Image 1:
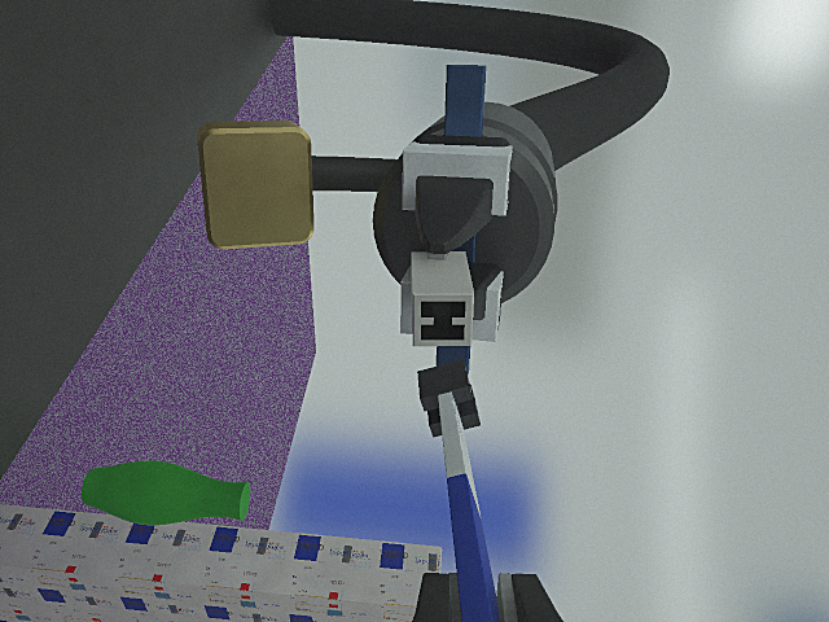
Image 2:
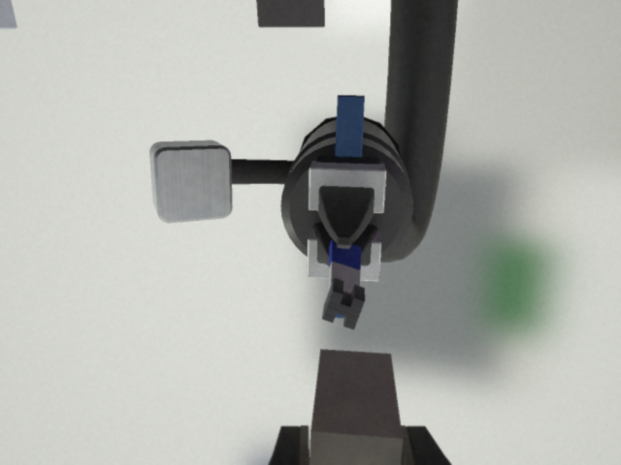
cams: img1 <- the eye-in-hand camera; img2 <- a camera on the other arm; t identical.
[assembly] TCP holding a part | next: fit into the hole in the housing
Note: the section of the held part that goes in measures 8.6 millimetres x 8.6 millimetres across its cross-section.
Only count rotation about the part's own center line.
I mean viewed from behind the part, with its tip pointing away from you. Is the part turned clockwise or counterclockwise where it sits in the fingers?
counterclockwise

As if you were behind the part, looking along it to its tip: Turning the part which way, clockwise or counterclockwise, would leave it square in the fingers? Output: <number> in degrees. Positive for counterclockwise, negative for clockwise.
-16.2
